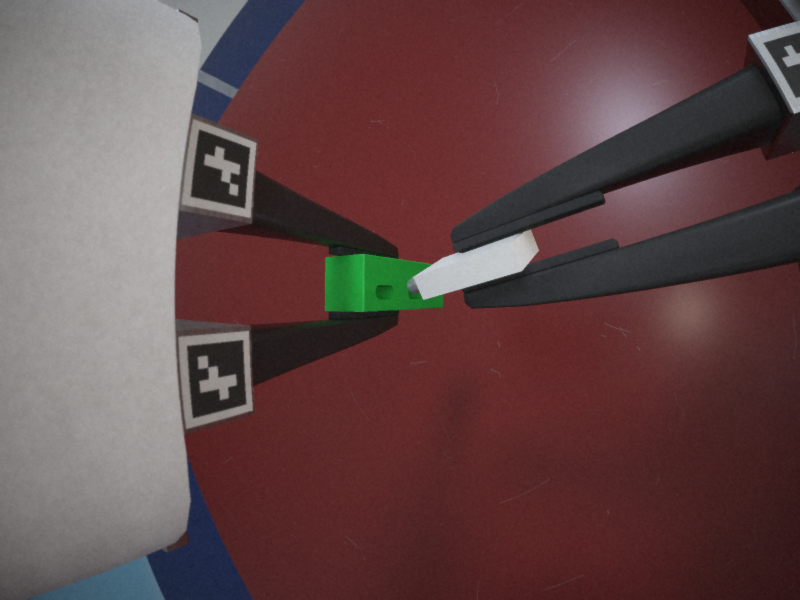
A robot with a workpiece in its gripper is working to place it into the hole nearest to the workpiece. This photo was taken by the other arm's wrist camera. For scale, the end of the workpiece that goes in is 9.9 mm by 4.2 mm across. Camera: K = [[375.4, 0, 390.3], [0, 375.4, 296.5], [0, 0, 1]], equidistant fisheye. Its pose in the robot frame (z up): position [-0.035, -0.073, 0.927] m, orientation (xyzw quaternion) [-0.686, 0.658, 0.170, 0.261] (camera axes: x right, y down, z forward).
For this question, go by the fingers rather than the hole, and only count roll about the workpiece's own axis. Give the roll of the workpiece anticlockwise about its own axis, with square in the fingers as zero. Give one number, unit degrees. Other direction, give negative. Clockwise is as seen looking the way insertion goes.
22
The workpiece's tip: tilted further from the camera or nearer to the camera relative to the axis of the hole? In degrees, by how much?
Further, 7 degrees
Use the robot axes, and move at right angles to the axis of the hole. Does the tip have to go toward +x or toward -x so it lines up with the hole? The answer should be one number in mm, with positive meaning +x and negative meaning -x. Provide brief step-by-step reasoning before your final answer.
Move toward the bottom of the picture ≈ 2.5 mm, along [-0.99, 0.00, -0.16]
Move further from the camera ≈ 6.1 mm, along [0.16, 0.01, -0.99]
x: 2.5 × -0.99 + 6.1 × 0.16 = -1.5 mm
=> -1.5
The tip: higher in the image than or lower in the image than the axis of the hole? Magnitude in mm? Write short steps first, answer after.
Tip at (416, 283), hole at (385, 292)
Gap along the axis ≈ 15.5 mm
Pushed straight in, it lands at (373, 284)
Its miss has a component of 8.2 px toward the top of the picture
Scale that way ≈ 3.21 px/mm
Offset = 8.2 / 3.21 = 2.6 mm
=> Higher, 2.6 mm
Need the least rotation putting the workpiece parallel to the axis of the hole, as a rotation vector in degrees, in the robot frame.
[9, 0, -12]
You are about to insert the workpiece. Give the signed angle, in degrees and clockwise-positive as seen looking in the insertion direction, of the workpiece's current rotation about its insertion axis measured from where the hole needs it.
-22°
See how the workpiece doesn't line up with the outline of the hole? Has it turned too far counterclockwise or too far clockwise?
counterclockwise
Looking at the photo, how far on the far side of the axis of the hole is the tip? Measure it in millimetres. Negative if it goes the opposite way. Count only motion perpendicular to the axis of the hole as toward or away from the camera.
-6.1
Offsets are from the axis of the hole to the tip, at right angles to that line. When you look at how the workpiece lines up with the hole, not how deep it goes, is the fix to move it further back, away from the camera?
Yes
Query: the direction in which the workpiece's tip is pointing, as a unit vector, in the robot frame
[-0.21, 0.97, -0.15]
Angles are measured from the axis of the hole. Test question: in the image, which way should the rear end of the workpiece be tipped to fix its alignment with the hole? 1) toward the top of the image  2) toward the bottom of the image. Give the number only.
2
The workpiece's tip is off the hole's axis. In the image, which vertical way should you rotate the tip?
Up
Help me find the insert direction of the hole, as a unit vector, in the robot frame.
[0.00, 1.00, 0.01]
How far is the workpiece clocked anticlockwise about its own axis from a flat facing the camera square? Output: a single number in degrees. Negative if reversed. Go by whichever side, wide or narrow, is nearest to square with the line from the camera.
10
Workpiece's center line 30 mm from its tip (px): (512, 251)
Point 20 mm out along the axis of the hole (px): (441, 291)
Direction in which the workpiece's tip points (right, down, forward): [-0.71, 0.23, 0.66]
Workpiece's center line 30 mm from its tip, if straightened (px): (521, 281)
